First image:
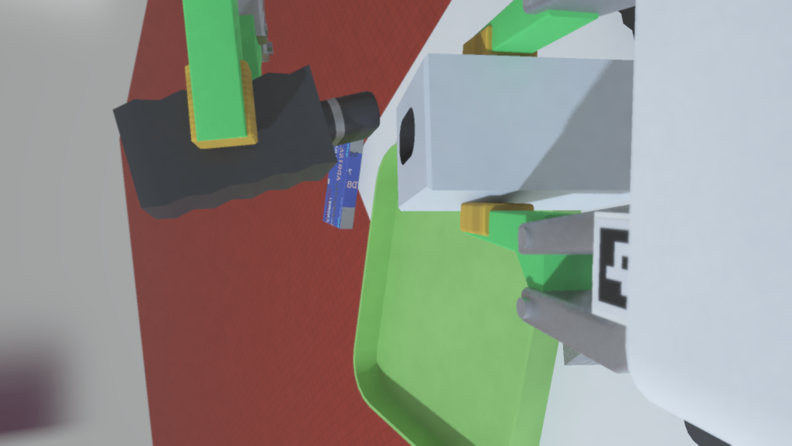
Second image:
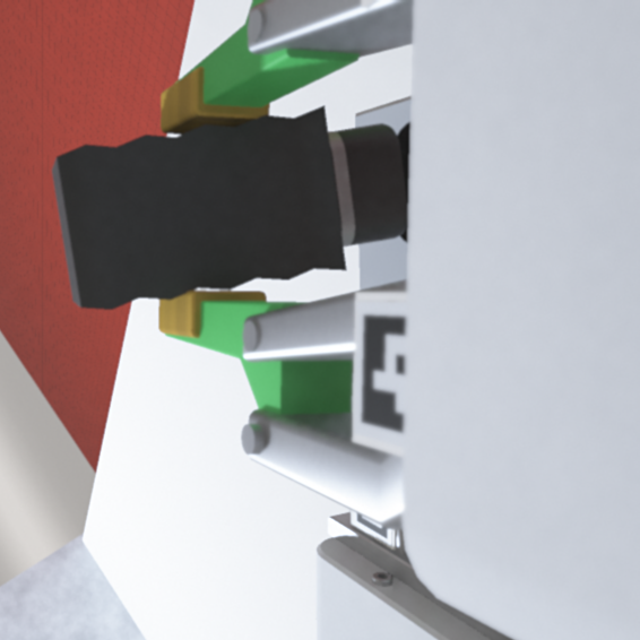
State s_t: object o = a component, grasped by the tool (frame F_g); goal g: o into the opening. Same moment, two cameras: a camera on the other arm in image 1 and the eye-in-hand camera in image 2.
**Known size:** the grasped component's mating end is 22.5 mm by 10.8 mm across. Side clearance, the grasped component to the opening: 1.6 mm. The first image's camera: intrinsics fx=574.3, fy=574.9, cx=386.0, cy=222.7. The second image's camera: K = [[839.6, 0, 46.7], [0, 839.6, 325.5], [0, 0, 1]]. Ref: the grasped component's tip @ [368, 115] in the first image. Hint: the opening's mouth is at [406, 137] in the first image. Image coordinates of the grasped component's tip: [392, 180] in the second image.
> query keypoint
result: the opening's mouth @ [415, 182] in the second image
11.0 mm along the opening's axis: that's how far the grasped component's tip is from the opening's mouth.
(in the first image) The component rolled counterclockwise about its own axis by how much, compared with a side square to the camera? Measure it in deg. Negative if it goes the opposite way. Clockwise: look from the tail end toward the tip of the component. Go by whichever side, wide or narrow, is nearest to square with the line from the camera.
12
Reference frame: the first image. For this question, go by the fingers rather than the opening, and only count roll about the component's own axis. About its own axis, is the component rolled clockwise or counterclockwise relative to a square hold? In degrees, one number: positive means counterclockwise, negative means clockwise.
-3
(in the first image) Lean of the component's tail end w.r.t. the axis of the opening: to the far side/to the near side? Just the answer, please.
near side
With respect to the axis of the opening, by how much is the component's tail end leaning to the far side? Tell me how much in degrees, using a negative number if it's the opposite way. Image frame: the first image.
-11
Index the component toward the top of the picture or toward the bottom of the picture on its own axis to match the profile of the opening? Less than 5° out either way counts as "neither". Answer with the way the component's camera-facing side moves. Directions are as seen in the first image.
neither
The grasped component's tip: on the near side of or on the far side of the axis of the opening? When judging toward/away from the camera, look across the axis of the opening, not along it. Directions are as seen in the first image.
far side
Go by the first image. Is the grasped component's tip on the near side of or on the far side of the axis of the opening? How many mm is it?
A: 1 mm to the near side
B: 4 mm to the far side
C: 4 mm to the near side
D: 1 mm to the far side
D
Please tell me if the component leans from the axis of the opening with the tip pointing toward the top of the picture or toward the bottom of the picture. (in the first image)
up
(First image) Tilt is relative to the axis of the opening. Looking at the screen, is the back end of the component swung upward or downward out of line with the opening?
downward
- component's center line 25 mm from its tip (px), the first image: [285, 134]
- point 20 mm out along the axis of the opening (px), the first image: [337, 136]
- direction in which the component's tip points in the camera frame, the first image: [0.92, -0.27, 0.28]
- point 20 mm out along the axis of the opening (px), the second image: [332, 183]
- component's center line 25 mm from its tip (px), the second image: [266, 201]
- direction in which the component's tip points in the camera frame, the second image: [0.99, -0.16, 0.02]
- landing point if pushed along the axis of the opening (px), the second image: [438, 180]
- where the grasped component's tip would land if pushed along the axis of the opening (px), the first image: [406, 115]
